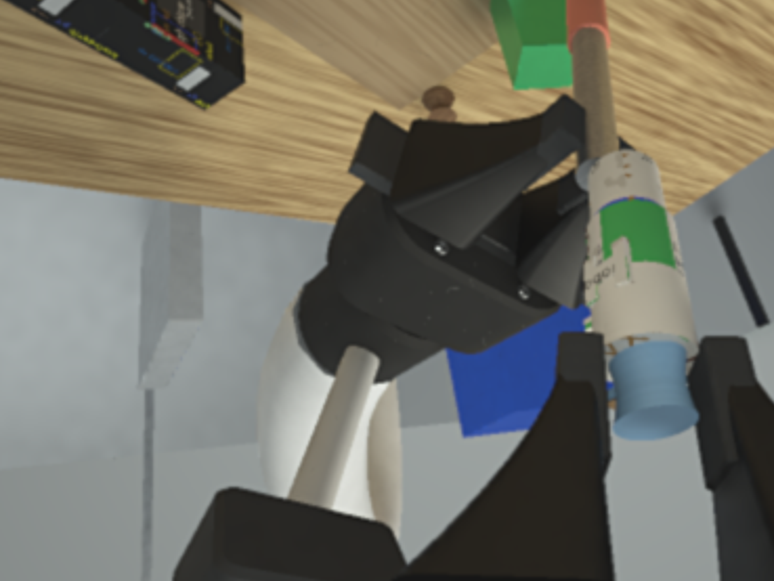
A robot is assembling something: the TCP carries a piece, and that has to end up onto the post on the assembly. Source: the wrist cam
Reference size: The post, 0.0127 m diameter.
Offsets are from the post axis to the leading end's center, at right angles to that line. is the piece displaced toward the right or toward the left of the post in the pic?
toward the right
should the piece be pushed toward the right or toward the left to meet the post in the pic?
toward the left
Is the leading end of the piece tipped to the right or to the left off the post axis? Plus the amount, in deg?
0°
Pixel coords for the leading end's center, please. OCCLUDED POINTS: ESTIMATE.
(623,177)
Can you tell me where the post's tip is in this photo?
(599,175)
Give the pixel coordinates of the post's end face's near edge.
(596,157)
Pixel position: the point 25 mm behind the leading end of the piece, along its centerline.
(631,244)
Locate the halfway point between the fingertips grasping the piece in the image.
(646,353)
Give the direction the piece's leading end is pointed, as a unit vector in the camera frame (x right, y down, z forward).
[0.02, -0.78, 0.63]
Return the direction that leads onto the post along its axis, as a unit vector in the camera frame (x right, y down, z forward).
[0.03, -0.78, 0.63]
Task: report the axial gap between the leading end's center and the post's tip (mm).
1.0
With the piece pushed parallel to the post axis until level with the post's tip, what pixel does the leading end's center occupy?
(622,175)
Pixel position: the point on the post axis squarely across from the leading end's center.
(599,177)
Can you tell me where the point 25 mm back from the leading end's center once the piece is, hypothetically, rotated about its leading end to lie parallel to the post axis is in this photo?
(631,244)
